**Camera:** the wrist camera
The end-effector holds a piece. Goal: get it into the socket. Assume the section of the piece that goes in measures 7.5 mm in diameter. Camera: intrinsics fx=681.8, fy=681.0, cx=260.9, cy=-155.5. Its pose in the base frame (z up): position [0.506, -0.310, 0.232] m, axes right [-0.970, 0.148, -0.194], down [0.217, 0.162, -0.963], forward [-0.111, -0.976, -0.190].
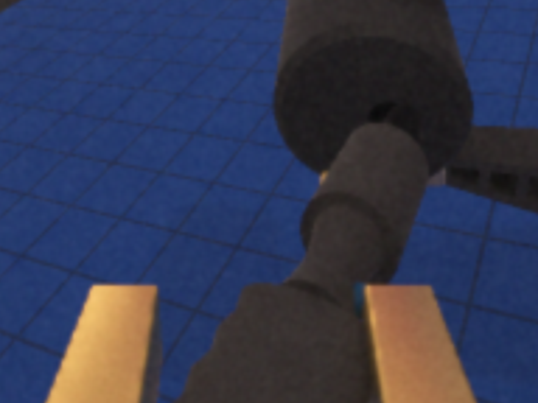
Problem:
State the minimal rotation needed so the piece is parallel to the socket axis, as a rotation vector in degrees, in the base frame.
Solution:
[-13, 5, 16]
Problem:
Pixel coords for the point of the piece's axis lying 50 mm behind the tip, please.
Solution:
(320, 300)
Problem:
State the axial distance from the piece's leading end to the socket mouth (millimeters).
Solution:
4 mm
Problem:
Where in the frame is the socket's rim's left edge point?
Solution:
(368, 119)
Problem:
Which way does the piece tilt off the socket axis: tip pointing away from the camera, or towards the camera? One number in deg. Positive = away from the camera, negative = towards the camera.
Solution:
13
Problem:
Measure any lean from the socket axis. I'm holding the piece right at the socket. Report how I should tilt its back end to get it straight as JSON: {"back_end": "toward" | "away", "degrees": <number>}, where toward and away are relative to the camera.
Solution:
{"back_end": "away", "degrees": 13}
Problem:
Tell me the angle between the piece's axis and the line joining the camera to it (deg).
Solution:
29°
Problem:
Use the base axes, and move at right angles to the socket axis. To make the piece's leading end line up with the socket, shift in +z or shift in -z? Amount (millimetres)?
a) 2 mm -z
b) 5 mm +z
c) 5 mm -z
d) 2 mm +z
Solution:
a
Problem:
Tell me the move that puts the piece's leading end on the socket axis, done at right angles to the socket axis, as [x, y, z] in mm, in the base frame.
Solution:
[3.3, -1.1, -2.0]
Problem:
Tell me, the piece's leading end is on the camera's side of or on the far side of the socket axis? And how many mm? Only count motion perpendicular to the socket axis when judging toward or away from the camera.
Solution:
Camera's side, 2 mm
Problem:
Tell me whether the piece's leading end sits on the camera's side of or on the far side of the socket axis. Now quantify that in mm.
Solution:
Camera's side, 2 mm
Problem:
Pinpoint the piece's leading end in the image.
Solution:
(406, 122)
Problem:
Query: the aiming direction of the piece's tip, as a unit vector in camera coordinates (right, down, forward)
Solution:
[0.41, -0.09, 0.91]
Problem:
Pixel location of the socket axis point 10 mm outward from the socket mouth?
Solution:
(391, 153)
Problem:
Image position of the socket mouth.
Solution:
(388, 118)
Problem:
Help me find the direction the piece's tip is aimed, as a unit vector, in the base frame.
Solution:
[-0.52, -0.84, -0.17]
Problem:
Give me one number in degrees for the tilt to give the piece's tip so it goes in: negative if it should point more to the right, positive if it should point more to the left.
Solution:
+16°
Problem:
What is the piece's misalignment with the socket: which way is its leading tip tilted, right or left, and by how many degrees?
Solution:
Right, 16 degrees
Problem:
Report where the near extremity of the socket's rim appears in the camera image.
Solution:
(386, 102)
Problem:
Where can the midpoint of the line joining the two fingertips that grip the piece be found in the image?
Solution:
(261, 323)
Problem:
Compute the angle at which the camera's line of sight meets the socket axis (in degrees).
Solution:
38°
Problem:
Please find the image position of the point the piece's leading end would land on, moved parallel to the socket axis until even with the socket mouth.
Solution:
(404, 108)
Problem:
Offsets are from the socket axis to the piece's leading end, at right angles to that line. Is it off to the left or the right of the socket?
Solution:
right
